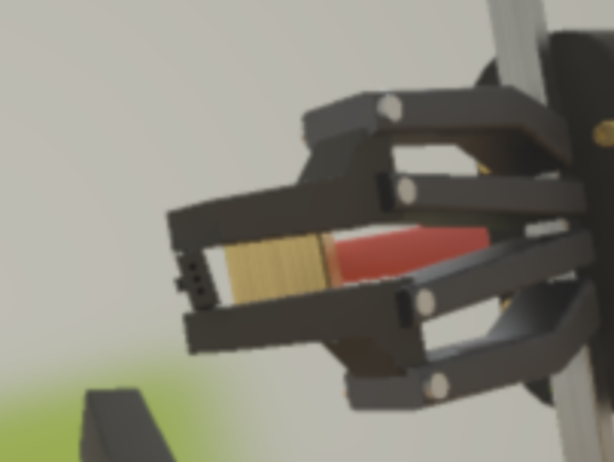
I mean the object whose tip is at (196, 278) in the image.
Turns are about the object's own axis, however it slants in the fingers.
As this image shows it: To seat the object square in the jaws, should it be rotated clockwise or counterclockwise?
Clockwise
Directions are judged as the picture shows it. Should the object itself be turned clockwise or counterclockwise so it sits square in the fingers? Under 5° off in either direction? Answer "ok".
Clockwise
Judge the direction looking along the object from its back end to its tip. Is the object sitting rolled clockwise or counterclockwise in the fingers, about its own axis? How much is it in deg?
Clockwise, 9°
